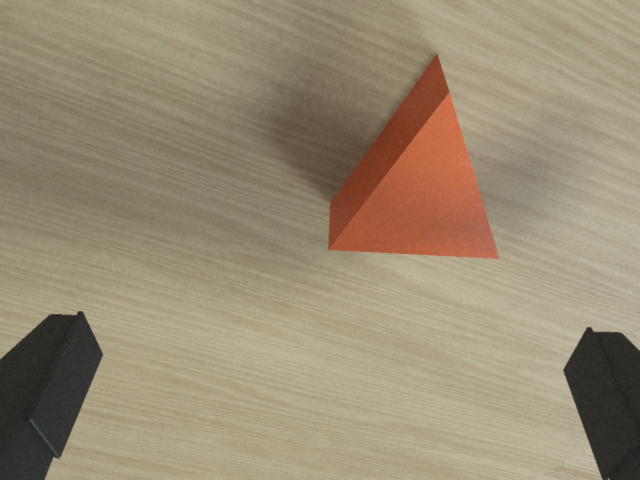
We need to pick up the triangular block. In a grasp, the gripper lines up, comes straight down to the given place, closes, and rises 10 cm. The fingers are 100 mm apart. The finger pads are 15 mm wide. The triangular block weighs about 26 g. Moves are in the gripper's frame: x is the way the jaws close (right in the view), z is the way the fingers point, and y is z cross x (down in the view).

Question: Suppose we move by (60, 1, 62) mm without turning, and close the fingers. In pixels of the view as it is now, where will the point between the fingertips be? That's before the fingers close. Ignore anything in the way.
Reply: (540, 176)

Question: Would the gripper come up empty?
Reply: Yes

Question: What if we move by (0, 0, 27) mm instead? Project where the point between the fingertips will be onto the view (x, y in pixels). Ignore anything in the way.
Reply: (333, 251)

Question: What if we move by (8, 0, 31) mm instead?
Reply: (365, 241)
